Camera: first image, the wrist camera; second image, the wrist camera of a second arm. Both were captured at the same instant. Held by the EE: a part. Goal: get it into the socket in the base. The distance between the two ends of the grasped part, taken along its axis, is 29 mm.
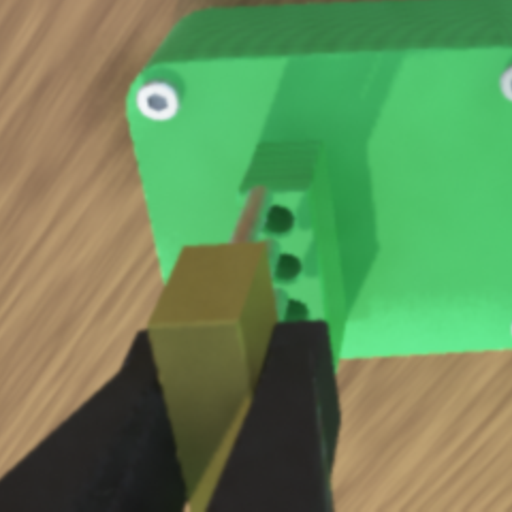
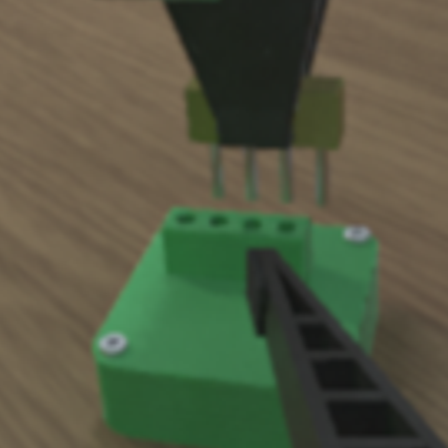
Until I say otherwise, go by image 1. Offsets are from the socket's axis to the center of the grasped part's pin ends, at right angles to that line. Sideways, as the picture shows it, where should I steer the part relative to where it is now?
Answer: Further right
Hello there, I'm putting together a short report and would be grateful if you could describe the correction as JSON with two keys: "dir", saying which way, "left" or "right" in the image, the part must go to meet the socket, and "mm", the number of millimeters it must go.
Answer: {"dir": "right", "mm": 2.7}
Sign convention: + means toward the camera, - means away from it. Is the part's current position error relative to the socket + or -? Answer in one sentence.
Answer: The error is +.
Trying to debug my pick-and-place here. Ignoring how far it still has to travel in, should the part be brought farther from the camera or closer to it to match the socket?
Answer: Farther
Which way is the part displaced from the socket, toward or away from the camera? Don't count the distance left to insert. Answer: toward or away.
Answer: toward
